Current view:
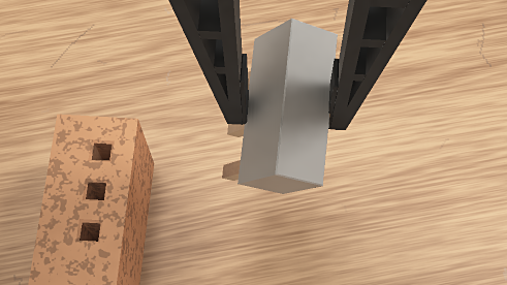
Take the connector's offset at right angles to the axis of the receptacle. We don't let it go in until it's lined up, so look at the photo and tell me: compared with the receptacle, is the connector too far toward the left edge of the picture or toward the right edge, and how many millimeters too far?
Toward the right edge, 41 mm
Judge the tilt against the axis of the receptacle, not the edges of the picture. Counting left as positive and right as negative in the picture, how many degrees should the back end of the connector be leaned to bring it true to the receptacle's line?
25°
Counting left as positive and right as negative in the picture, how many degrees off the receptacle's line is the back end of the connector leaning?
-25°
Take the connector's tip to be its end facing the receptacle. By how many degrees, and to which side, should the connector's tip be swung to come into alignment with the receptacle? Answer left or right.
25 degrees, right
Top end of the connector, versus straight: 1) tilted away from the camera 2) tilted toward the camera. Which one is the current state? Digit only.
2
